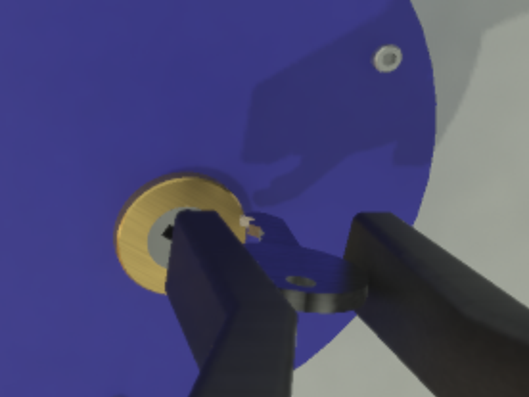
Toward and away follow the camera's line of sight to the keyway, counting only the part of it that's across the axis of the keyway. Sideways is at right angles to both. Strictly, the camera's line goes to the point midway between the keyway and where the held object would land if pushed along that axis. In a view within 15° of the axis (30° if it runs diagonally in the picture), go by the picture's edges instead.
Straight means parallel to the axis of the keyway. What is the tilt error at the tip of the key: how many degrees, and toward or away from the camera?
14° away from the camera
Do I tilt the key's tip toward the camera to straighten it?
Yes.
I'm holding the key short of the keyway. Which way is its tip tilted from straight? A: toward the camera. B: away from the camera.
B
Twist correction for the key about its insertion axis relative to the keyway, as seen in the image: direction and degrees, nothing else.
clockwise 28°
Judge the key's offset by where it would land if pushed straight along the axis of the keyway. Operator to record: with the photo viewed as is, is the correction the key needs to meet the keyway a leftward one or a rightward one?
Leftward
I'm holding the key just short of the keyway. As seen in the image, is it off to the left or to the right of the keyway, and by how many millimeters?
To the right, 13 mm
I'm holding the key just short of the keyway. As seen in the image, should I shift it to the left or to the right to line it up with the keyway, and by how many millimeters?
To the left, 13 mm
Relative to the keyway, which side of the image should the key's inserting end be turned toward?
Left
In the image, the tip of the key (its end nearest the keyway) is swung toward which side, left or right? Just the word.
right
